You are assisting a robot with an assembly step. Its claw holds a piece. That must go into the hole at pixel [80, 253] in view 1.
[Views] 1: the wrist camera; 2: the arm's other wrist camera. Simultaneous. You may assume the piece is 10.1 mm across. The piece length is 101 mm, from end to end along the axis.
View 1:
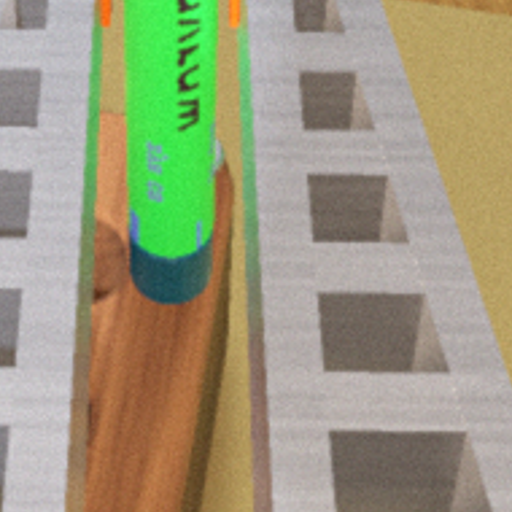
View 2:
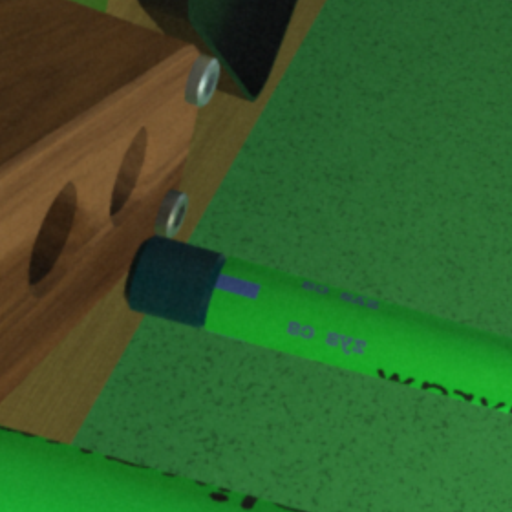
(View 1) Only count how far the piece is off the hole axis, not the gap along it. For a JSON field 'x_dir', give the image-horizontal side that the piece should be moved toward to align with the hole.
left
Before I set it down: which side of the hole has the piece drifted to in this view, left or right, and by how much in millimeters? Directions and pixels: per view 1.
Right, 11.1 millimeters
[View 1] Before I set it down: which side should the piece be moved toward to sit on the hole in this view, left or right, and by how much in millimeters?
Left, 11.1 millimeters
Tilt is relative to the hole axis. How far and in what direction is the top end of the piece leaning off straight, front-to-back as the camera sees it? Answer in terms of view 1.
3° away from the camera
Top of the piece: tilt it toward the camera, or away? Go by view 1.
Toward
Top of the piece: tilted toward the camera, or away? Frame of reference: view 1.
Away
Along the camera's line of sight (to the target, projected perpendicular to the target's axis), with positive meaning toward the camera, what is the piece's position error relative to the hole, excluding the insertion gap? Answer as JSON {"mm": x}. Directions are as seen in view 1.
{"mm": 4.6}
